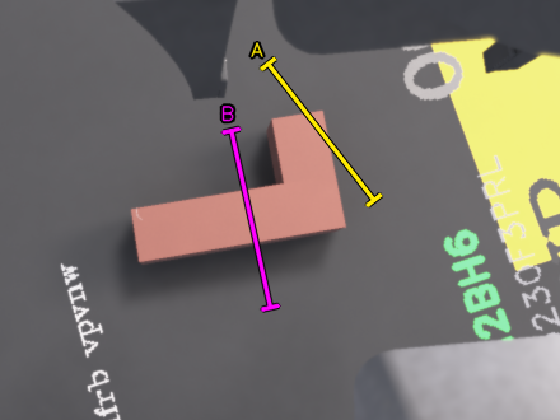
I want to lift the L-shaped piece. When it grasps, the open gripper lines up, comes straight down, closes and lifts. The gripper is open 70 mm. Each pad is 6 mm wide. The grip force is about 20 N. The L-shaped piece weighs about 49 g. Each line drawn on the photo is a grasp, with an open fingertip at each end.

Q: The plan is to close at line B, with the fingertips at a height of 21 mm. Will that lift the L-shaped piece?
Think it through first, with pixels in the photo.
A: Open fingertips: (231, 130) and (270, 307)
Way in: clear.
The fingers overlap it by 4 mm from their tips.
Width at the pads: 20 mm
Once gripped, the pads press on it head-on.
Weight: about 49 g
Center of mass: (252, 203), 6 mm horizontally from the middle of where it's gripped
The pads can hold that.
Answer: Yes.
